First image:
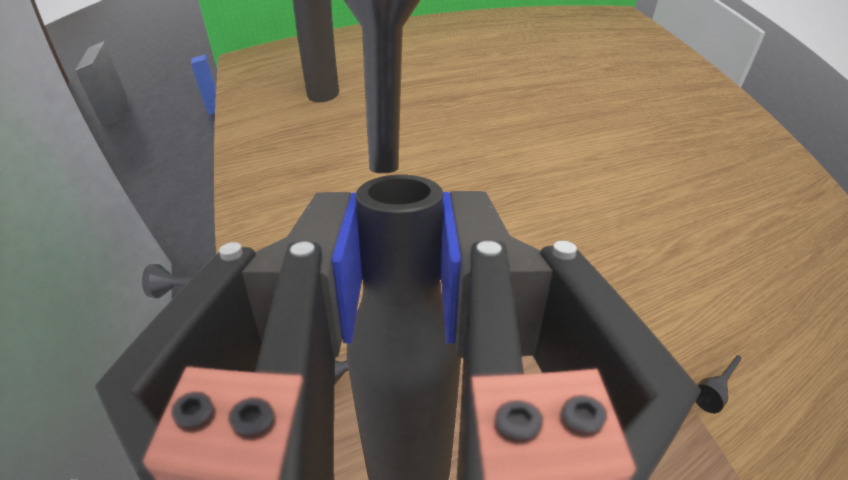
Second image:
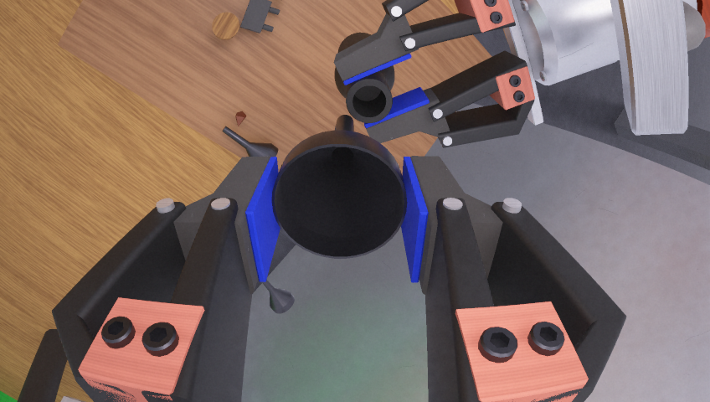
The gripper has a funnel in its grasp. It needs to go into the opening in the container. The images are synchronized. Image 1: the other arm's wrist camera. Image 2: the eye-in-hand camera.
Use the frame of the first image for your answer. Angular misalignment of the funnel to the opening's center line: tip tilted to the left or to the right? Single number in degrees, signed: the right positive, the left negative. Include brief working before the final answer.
Tip at [383, 168]
30 mm back along its center line: [382, 55]
If it were straight, that would be at [380, 55]
The difference has a component of 1.8 px to the right
At about 4.1 px/mm, that's 1.8 / 4.1 = 0.4 mm
Its back end leans asin(0.4 / 30) = 1° that way, so its tip points to the left
So: -1
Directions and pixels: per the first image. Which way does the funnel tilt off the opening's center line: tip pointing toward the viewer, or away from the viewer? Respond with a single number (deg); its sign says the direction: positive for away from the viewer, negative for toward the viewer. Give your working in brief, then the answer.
Tip at [383, 168]
30 mm back along its center line: [382, 55]
If it were straight, that would be at [380, 55]
The difference has a component of 0.2 px away from the viewer
At about 0.49 px/mm, that's 0.2 / 0.49 = 0.4 mm
Its back end leans asin(0.4 / 30) = 1° that way, so its tip points toward the viewer
So: -1
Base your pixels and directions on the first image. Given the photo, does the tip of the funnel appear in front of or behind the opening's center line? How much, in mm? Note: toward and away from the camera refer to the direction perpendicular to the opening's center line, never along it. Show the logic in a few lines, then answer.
The first image: tip at [383, 168], opening at [399, 190]
The second image: tip at [345, 122], opening at [369, 101]
Let g be the gap along the axis, d the offset away from the first image's camera, and s the offset to the right in the first image
s ≈ -3.7 mm
In the first image it looks 6.1 mm out along the axis: 0.91 g + 0.41 d + 0.01 s = 6.1
In the second image it looks -12.5 mm across the axis (right is positive): -0.95 d - 0.3 s = -12.5
Solving: g = 0.3 mm, d = 14.3 mm
So: 14.3 mm behind
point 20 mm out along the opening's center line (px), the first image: [397, 108]
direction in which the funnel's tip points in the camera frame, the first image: [-0.02, 0.86, 0.50]
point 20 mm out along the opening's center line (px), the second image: [372, 116]
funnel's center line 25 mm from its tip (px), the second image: [343, 144]
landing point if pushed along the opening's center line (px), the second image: [345, 122]
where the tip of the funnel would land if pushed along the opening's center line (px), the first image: [384, 168]
